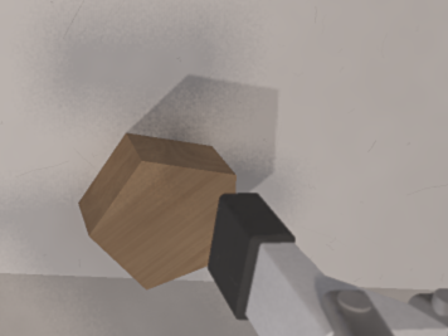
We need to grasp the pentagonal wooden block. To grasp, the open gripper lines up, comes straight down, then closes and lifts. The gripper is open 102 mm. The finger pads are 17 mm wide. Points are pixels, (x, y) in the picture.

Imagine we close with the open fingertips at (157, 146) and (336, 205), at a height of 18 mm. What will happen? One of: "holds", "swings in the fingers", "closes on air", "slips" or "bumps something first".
bumps something first
